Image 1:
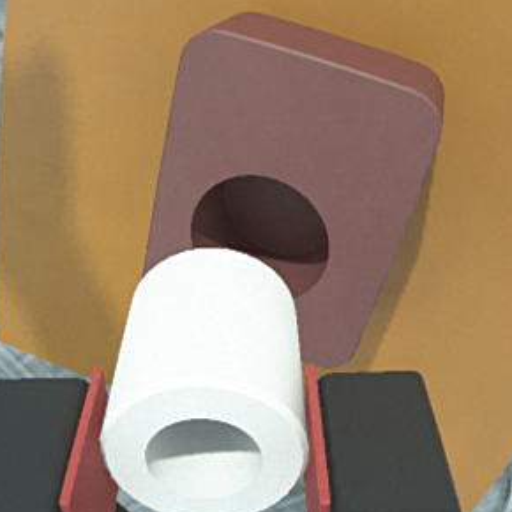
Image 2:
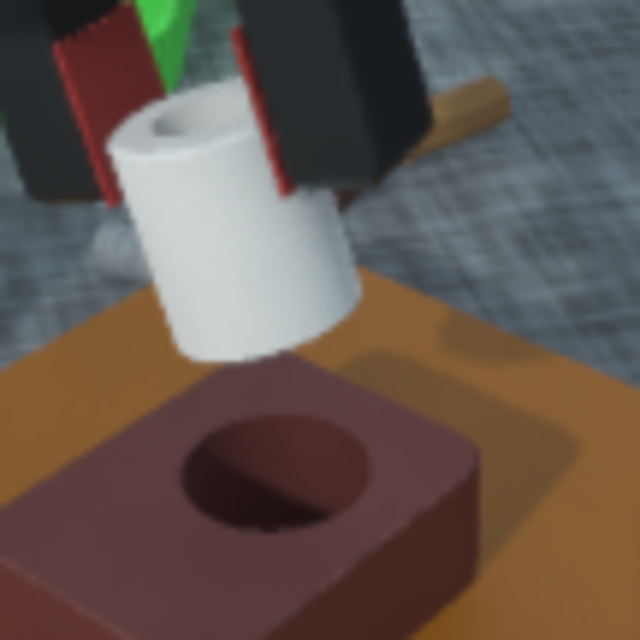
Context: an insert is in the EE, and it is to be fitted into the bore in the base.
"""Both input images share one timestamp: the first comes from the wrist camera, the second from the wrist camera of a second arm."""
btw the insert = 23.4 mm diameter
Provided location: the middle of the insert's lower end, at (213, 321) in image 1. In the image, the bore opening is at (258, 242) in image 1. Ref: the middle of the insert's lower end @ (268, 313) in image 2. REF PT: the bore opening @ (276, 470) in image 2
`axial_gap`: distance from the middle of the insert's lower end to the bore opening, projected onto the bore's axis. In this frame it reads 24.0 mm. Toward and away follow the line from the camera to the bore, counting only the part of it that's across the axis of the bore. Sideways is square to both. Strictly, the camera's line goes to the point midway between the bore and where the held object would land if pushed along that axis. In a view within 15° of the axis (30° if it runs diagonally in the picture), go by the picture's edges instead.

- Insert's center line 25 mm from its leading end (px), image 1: (204, 450)
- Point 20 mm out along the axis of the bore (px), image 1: (221, 304)
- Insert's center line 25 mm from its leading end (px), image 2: (207, 126)
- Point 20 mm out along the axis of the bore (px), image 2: (268, 341)
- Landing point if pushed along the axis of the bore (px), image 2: (276, 469)
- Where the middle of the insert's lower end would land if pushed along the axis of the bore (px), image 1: (258, 243)
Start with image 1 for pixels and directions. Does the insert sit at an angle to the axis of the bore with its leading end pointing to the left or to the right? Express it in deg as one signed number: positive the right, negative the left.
-15
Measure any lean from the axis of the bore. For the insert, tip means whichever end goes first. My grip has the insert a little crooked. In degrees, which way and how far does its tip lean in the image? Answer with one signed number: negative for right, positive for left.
15°
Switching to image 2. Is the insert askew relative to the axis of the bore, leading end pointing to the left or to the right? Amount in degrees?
Right, 13°
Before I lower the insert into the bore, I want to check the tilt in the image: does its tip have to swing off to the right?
No
